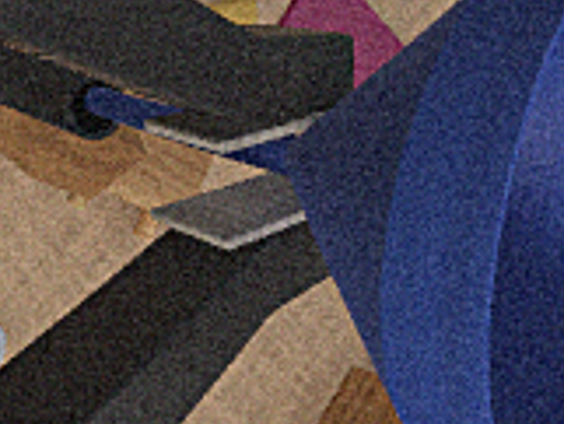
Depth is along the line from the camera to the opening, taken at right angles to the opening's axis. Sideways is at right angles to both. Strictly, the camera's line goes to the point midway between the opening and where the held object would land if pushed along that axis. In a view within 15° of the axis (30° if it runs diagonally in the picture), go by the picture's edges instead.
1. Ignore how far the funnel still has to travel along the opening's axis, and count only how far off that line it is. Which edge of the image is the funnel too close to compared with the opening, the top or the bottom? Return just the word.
top

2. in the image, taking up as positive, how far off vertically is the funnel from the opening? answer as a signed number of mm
+1.2 mm

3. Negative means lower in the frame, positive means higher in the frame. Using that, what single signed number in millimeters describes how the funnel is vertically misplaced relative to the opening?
+1.2 mm

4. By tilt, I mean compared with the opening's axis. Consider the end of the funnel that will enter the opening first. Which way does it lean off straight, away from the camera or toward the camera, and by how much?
Toward the camera, 6°

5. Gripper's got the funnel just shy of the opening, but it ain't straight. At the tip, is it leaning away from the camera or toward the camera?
Toward
